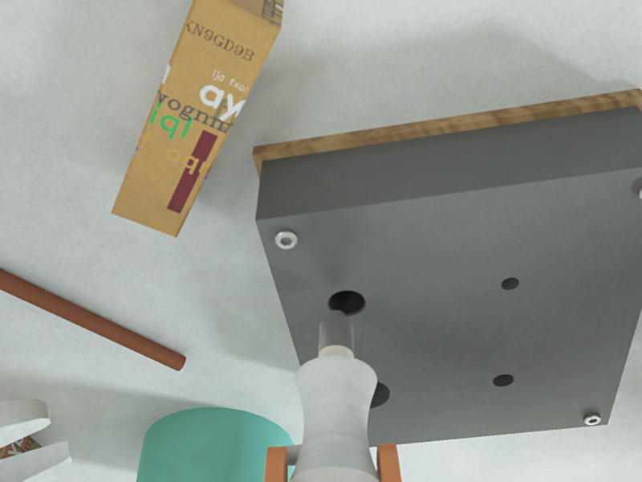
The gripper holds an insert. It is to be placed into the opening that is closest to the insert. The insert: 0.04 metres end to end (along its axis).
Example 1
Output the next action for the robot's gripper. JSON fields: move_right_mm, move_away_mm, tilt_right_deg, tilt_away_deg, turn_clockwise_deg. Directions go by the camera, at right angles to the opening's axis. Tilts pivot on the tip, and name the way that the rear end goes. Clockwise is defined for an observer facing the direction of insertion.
{"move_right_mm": 2.5, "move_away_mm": 2.5, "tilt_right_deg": 2, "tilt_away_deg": 0, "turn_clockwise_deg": 0}
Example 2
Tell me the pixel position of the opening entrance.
[346, 303]
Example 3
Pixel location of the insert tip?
[336, 315]
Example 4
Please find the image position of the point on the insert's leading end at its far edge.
[336, 321]
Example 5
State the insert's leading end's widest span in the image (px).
17 px
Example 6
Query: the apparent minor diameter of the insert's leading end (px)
12 px
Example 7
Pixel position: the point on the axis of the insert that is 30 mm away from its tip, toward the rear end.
[335, 436]
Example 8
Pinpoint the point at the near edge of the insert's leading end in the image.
[336, 309]
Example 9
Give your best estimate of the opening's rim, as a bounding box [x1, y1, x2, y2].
[329, 291, 364, 315]
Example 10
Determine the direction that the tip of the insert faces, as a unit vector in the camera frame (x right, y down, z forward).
[0.03, -0.66, 0.75]
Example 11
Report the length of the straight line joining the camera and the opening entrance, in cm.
13.8 cm
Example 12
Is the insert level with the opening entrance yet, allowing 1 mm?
no
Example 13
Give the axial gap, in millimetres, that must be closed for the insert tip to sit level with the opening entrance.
5.9 mm
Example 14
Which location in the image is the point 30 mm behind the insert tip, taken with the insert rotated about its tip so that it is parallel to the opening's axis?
[341, 436]
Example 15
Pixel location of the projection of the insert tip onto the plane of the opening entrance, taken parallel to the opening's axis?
[335, 296]
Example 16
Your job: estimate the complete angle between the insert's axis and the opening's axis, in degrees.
2 degrees
